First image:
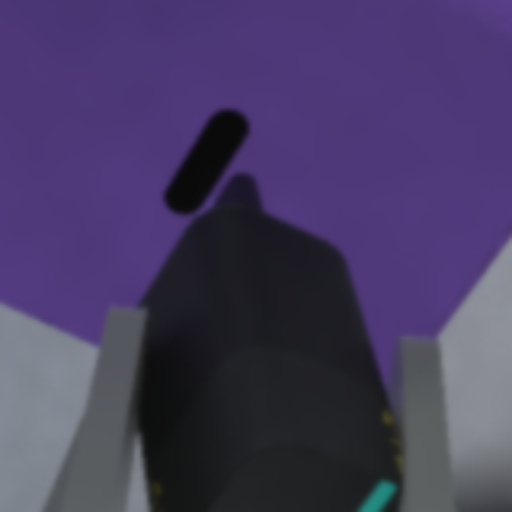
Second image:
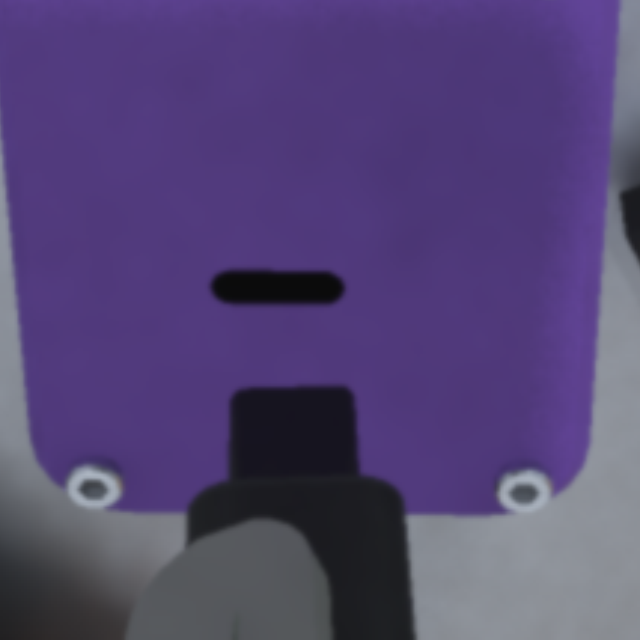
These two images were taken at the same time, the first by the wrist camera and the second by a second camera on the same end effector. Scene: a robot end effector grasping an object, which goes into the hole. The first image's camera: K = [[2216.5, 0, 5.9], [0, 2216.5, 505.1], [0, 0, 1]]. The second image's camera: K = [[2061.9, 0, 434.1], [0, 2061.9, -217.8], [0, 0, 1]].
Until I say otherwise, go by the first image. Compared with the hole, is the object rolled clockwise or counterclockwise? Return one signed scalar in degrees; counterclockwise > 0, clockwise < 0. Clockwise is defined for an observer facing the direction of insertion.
-1
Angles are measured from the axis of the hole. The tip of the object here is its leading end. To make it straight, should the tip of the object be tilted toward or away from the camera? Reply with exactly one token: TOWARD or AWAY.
TOWARD
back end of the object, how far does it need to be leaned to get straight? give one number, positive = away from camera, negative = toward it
+2°
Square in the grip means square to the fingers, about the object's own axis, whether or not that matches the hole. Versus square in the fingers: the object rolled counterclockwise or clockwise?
clockwise
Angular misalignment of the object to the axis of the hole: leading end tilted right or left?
left
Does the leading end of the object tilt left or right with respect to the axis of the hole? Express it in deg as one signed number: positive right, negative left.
-6
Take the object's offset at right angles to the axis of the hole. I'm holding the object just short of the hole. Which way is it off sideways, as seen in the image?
Right.
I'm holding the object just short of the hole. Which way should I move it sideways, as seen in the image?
Left.
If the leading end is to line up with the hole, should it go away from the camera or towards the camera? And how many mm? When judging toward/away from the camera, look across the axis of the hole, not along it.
away, 2 mm
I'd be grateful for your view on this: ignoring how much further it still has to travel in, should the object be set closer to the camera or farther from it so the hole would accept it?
farther
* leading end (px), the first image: (218, 220)
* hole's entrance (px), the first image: (206, 162)
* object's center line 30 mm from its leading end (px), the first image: (266, 444)
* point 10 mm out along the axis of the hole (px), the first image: (205, 226)
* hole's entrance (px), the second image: (277, 287)
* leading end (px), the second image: (292, 396)
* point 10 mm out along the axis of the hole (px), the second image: (268, 378)
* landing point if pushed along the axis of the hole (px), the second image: (300, 288)
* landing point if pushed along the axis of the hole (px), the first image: (218, 145)
